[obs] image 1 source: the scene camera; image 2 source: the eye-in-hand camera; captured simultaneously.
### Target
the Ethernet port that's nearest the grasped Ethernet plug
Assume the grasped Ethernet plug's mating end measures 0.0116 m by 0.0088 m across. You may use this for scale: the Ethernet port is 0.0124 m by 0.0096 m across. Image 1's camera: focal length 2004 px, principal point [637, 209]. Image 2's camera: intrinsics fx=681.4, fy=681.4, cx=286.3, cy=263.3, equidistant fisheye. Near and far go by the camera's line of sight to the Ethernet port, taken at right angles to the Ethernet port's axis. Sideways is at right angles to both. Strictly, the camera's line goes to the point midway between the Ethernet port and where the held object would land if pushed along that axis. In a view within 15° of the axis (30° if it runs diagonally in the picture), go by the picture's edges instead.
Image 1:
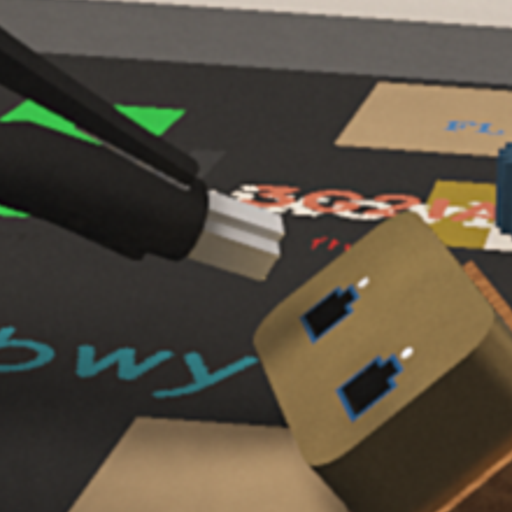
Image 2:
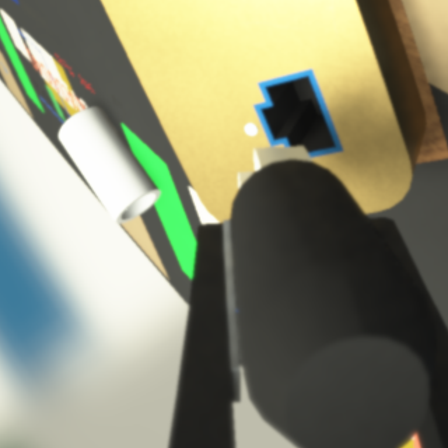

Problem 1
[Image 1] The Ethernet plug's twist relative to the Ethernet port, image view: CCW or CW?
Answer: CW

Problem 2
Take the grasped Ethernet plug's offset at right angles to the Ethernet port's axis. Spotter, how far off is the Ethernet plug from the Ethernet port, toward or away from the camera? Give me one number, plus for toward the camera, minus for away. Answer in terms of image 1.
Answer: -3.3 mm

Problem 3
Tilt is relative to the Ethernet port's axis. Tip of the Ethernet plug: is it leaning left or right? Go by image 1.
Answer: Right.

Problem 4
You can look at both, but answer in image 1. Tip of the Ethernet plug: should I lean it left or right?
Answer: Left.

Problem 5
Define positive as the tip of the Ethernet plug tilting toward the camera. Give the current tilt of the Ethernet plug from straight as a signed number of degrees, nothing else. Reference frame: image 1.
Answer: -7

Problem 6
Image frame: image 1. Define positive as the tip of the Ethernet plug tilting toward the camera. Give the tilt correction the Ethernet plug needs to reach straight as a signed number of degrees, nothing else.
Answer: 7

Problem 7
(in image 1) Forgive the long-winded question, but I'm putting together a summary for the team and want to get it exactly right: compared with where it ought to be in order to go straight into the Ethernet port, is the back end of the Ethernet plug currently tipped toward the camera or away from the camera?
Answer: Toward
